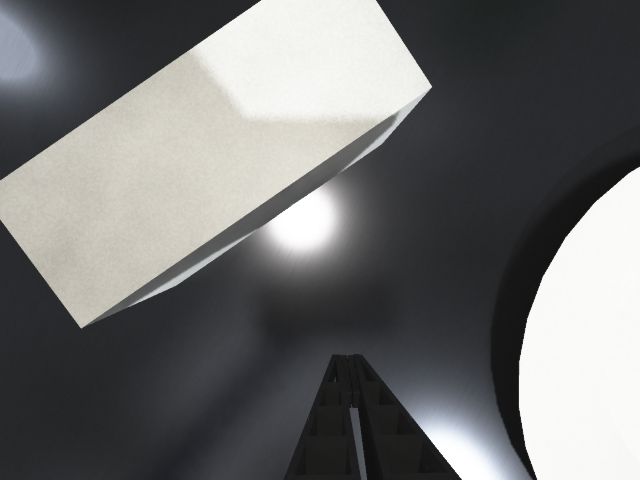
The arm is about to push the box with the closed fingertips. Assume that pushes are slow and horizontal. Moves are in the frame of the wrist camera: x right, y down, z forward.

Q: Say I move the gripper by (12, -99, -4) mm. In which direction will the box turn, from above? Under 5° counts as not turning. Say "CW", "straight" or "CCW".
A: CCW

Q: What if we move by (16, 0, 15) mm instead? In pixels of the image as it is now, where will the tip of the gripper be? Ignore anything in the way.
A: (384, 348)
